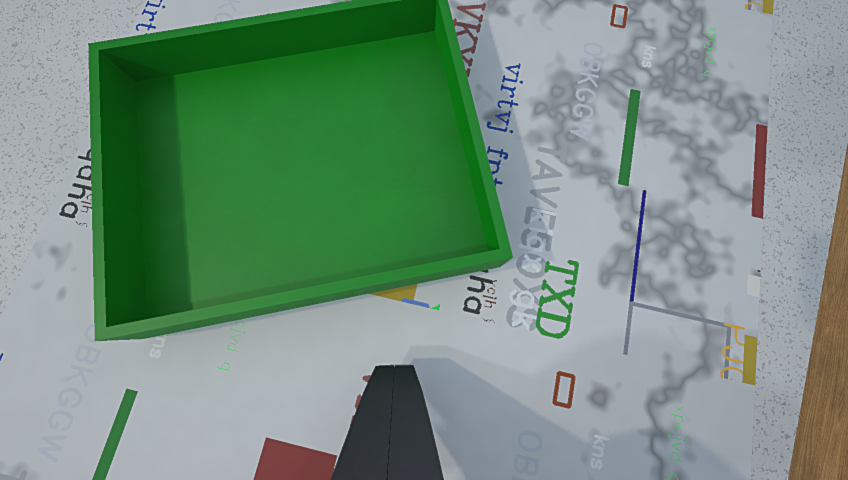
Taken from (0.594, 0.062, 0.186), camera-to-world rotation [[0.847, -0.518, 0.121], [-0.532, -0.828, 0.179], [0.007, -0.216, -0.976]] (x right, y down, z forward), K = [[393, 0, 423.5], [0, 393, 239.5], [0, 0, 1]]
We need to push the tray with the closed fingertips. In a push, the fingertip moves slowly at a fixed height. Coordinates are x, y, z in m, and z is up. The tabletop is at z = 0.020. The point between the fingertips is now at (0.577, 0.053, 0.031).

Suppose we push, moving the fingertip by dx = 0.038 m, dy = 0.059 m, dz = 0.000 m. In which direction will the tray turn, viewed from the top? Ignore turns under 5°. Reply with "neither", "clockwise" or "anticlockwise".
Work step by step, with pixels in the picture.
The push goes from (395, 370) to (398, 192).
In the picture, it goes mostly up.
The center of mass is at (301, 162). Projected to the push's height, it's at (298, 158).
The push's line passes right of the center of mass.
Pushing up, right of the center of mass, turns it counterclockwise.
Answer: anticlockwise
